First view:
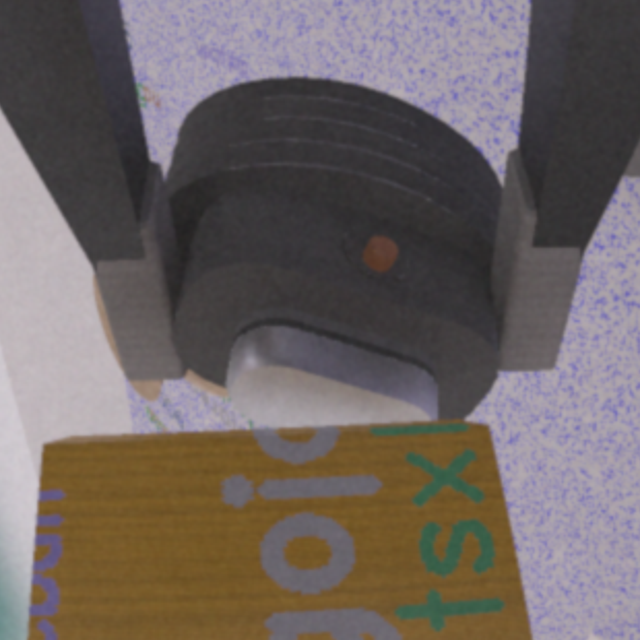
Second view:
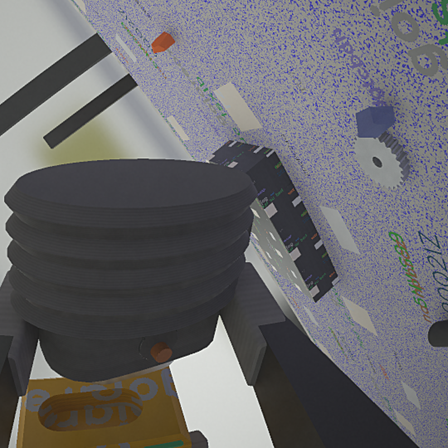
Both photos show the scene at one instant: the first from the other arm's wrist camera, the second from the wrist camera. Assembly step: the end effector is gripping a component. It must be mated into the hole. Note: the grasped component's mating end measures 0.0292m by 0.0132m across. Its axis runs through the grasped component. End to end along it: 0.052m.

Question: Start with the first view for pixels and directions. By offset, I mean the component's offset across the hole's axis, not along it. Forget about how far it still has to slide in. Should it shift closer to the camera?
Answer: Yes

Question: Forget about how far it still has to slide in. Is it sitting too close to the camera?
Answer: No

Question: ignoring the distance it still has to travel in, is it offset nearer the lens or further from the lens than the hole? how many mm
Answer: further from the lens, 6.3 mm

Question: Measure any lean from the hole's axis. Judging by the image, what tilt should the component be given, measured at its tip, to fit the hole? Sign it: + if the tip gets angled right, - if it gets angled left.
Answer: 9°

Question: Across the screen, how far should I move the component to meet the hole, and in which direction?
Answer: 11.5 mm to the left

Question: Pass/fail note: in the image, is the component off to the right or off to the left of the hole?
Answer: Off to the right

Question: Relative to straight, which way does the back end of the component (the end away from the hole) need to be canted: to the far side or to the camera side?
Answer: Camera side

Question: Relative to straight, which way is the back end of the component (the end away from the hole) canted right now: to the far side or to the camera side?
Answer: Far side
